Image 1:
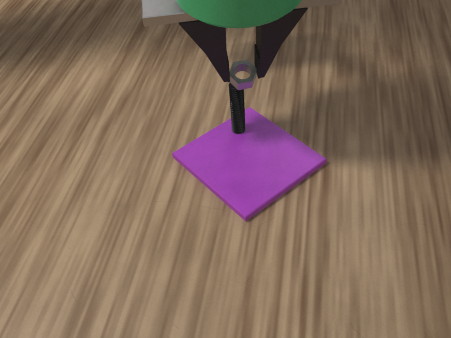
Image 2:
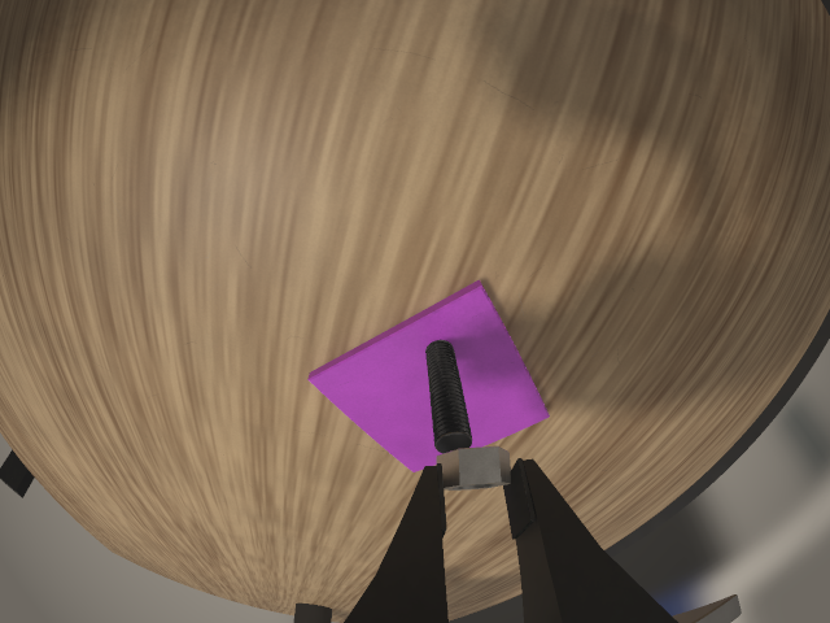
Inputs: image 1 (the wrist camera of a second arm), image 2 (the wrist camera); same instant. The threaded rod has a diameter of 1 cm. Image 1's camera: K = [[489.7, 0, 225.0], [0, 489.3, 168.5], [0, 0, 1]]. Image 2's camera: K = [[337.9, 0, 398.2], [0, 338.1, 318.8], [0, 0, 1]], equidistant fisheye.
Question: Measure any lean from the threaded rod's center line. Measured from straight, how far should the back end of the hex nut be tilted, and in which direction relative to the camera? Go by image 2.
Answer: 24°, toward the camera

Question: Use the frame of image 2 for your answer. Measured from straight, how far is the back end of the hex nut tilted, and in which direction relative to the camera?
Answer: 24°, away from the camera

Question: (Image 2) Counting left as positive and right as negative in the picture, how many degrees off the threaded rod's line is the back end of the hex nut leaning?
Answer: 6°

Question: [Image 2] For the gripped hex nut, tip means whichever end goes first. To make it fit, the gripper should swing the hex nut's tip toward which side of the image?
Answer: Left

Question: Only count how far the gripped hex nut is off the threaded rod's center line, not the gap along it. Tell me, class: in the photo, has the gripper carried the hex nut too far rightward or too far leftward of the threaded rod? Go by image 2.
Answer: It has carried it too far rightward.

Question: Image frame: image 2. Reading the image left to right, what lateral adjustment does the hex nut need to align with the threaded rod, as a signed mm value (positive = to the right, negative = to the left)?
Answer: -4 mm
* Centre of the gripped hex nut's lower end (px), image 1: (242, 78)
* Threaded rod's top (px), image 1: (236, 84)
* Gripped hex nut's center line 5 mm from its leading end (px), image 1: (242, 74)
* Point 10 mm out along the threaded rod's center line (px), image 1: (235, 71)
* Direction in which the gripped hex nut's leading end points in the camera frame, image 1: [0.01, 0.34, 0.94]
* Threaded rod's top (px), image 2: (453, 445)
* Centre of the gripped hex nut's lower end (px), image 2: (473, 453)
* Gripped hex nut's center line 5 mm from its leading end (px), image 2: (474, 473)
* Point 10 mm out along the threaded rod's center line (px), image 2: (458, 478)
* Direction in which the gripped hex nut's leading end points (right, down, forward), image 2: [0.00, -0.83, 0.55]
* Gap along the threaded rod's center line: 3 mm
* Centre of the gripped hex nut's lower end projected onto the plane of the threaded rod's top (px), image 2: (471, 442)
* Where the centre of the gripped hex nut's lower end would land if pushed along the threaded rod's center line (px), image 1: (242, 82)

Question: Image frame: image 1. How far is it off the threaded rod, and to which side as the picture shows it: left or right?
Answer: 4 mm to the right

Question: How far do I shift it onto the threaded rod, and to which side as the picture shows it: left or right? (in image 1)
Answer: 4 mm to the left

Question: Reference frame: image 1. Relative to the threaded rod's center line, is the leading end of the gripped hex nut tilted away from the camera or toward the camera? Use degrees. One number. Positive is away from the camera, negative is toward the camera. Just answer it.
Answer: +24

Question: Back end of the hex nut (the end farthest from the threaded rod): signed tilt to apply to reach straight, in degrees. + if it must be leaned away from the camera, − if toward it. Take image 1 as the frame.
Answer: 24°
